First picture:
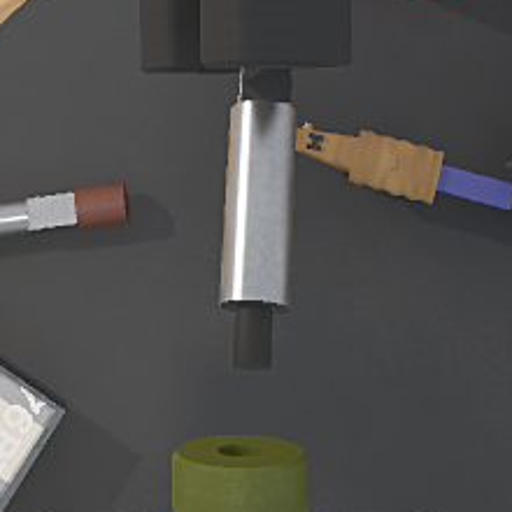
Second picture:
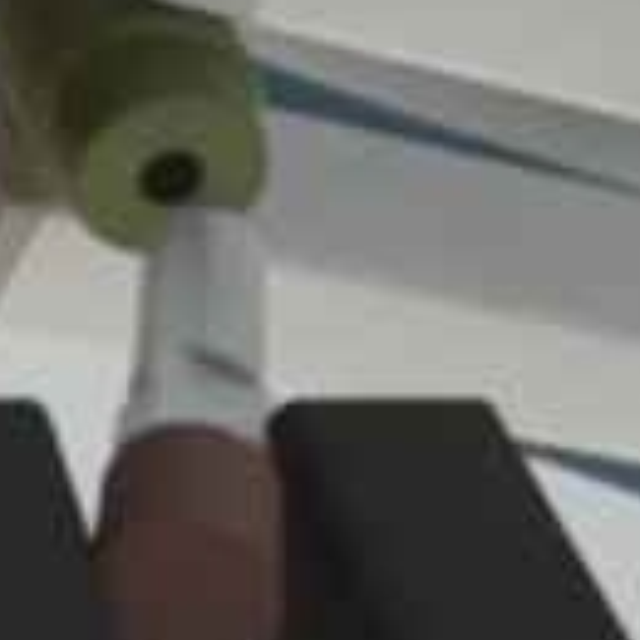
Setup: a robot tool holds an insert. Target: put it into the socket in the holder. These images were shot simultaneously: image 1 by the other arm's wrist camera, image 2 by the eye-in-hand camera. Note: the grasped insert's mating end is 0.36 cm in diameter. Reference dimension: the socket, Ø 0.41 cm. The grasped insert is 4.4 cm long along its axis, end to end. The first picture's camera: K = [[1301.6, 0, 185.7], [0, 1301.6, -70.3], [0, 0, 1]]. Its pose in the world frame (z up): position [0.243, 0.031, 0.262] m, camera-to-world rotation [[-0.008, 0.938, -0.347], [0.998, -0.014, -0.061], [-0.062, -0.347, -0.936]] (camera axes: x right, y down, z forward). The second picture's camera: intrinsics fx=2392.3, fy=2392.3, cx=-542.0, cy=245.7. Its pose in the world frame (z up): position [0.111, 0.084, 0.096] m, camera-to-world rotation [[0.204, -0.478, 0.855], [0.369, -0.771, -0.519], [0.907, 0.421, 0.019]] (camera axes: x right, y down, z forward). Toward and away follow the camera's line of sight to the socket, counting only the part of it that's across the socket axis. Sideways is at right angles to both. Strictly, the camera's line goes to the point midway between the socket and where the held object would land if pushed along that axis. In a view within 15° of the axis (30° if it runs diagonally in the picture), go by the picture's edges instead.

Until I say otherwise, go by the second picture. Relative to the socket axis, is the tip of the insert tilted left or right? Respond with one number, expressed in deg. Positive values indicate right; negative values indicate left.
+10
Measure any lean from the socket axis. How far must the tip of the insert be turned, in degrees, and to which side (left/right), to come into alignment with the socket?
10 degrees, left
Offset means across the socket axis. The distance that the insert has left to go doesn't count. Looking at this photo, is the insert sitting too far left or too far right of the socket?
It's sitting too far right.
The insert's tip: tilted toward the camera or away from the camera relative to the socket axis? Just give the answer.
away
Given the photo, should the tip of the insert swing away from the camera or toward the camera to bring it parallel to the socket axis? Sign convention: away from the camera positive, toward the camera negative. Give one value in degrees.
-18
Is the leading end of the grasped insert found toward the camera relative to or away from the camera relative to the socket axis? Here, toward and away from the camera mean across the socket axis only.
toward
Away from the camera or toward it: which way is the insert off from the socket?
toward
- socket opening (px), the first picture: [239, 450]
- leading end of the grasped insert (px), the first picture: [251, 367]
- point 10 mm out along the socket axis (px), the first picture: [238, 335]
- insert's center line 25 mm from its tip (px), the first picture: [264, 106]
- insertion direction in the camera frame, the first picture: [0.01, 0.99, -0.13]
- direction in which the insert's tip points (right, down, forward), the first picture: [-0.07, 0.89, -0.46]
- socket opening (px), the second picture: [171, 178]
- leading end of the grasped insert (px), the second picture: [205, 226]
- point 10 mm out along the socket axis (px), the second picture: [214, 271]
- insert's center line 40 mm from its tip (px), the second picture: [185, 563]
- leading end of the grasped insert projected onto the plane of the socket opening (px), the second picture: [175, 161]
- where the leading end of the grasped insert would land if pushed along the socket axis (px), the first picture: [252, 449]
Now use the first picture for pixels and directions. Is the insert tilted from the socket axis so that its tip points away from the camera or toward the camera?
toward
